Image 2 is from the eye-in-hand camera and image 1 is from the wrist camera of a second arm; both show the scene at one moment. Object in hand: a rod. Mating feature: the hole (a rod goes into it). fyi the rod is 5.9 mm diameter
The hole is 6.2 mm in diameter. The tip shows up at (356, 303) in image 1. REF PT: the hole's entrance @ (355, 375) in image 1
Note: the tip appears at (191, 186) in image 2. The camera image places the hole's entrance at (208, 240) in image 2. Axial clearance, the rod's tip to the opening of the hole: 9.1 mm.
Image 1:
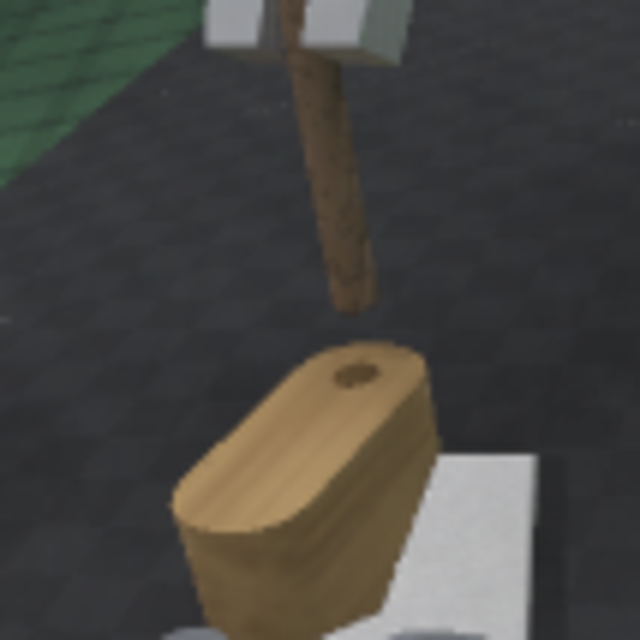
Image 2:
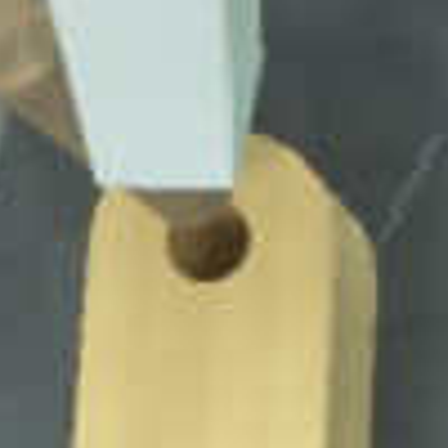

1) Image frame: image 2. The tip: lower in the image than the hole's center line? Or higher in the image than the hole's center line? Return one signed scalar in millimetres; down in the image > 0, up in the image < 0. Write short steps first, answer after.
Tip at (191, 186), hole at (208, 240)
Gap along the axis ≈ 9.1 mm
Pushed straight in, it lands at (218, 208)
Its miss has a component of 32.1 px up in the image
Scale that way ≈ 13.76 px/mm
Offset = 32.1 / 13.76 = 2.3 mm
=> -2.3

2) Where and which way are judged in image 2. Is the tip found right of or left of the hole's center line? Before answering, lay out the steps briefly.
Tip at (191, 186), hole at (208, 240)
Gap along the axis ≈ 9.1 mm
Pushed straight in, it lands at (218, 208)
Its miss has a component of 9.0 px right
Scale that way ≈ 13.8 px/mm
Offset = 9.0 / 13.8 = 0.7 mm
=> Right
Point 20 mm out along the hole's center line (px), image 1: (328, 232)
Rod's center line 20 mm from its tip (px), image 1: (329, 155)
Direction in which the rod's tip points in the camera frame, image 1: [0.10, 0.85, 0.51]
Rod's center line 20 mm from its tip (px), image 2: (121, 127)
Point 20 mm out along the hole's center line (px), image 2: (143, 192)
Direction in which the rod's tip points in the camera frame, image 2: [0.04, 0.23, 0.97]
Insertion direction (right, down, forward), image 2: [0.04, 0.23, 0.97]
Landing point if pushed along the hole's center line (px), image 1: (368, 366)
